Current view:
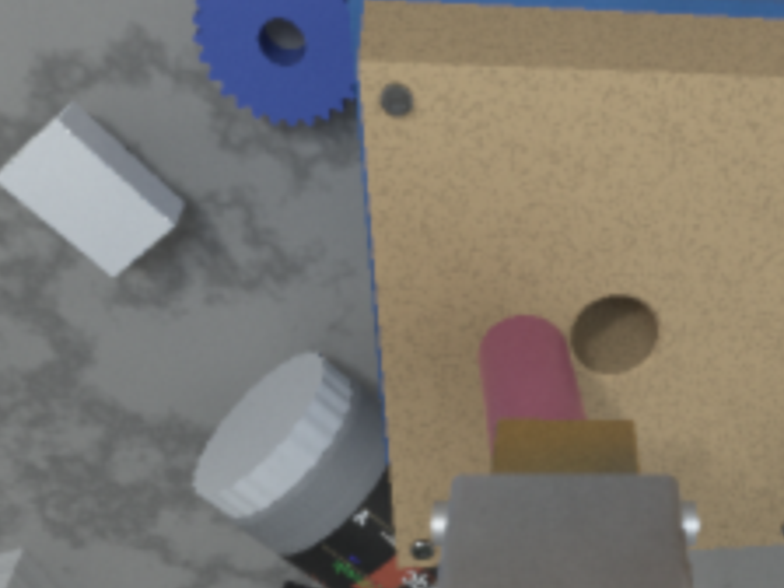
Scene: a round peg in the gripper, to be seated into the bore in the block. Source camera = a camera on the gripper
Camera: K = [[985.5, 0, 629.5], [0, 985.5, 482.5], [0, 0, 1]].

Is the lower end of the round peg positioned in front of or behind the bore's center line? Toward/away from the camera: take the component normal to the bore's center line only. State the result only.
in front
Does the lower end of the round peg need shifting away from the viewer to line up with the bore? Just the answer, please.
yes
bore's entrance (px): [615, 338]
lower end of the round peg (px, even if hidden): [522, 350]
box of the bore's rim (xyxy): [571, 298, 658, 376]
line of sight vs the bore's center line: 31 degrees
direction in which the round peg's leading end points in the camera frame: [-0.19, -0.60, 0.78]
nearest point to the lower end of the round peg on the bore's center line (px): [617, 343]
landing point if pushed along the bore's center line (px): [521, 345]
